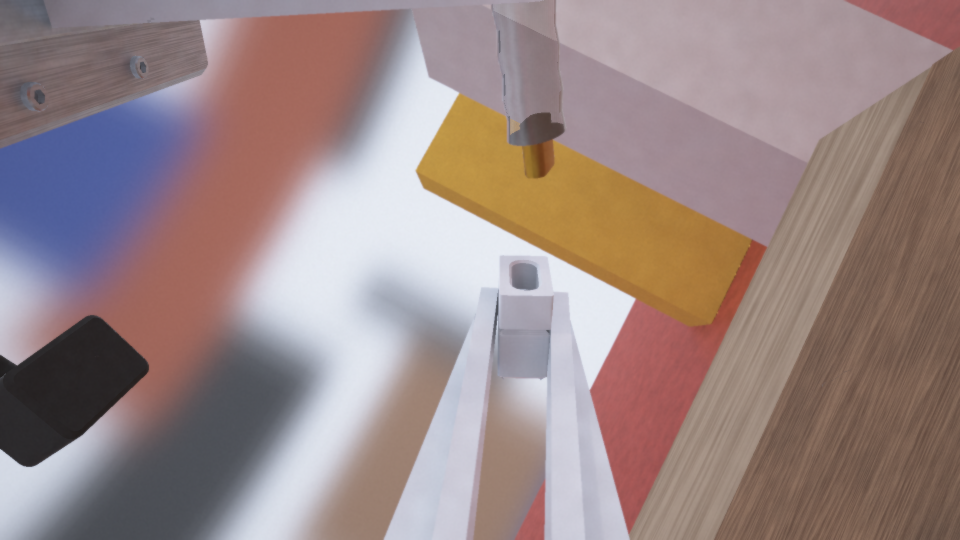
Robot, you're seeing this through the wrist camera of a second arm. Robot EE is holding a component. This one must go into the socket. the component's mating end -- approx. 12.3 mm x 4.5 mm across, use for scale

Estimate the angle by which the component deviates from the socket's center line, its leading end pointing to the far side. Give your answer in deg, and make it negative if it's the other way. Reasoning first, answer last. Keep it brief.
If it were straight, the component would be seen about 72° from end-on
It's seen about 74° from end-on
Its rear end leans 74 - 72 = 2° to the far side, so its leading end points to the near side
So: -2
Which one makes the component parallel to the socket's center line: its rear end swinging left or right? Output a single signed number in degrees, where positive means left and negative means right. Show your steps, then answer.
Leading end at (540, 170)
30 mm back along its center line: (525, 18)
If it were straight, that would be at (549, 17)
The difference has a component of 23.6 px left
At about 5.27 px/mm, that's 23.6 / 5.27 = 4.5 mm
Its rear end leans asin(4.5 / 30) = 9° that way, so its leading end points right
So: -9
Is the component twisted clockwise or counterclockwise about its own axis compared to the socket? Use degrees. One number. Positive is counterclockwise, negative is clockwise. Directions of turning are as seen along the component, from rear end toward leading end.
-17
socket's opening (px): (525, 274)
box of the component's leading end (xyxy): [526, 162, 554, 178]
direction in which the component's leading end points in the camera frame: [0.14, 0.90, 0.42]
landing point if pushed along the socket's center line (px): (534, 274)
